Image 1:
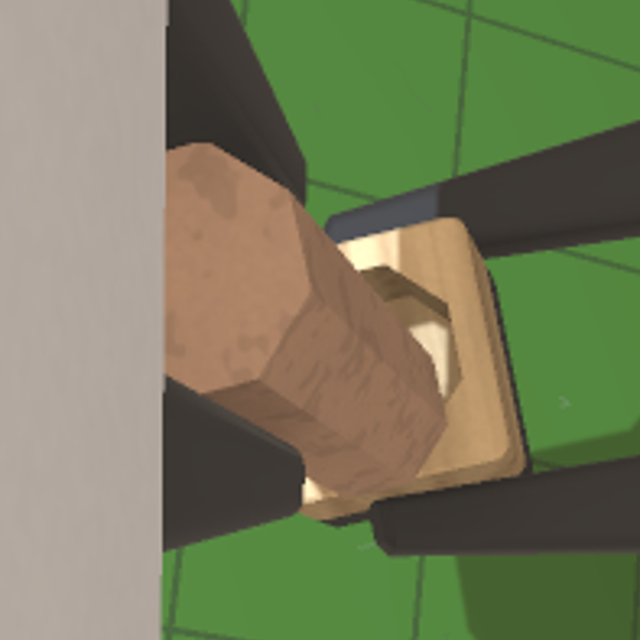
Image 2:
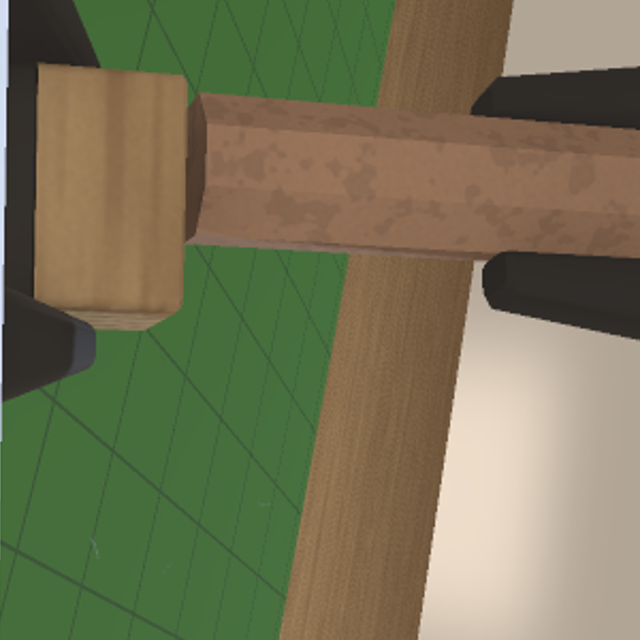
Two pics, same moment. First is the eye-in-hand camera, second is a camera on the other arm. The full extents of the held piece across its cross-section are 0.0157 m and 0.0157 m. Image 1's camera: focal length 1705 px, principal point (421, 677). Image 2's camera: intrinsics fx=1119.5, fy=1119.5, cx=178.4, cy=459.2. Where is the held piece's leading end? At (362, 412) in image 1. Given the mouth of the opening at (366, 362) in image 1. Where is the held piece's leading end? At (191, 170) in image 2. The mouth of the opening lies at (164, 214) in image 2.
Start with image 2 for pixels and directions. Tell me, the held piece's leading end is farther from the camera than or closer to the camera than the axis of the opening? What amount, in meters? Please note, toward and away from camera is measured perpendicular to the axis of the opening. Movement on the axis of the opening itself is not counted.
farther, 0.002 m
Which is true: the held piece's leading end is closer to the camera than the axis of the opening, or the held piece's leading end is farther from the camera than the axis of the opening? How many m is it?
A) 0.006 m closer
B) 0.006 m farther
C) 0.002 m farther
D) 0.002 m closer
C
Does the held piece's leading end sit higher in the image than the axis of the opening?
yes
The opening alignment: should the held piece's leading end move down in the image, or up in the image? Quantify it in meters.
down, 0.005 m
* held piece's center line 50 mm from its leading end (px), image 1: (213, 295)
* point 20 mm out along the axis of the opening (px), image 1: (320, 320)
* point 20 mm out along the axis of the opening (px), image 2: (333, 224)
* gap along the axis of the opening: 0.003 m
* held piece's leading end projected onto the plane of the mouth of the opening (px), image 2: (164, 168)
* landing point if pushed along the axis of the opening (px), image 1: (368, 417)
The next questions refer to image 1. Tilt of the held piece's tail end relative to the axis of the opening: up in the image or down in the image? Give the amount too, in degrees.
0°
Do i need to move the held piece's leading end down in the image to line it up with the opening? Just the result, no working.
no
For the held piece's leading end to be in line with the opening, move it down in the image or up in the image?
up
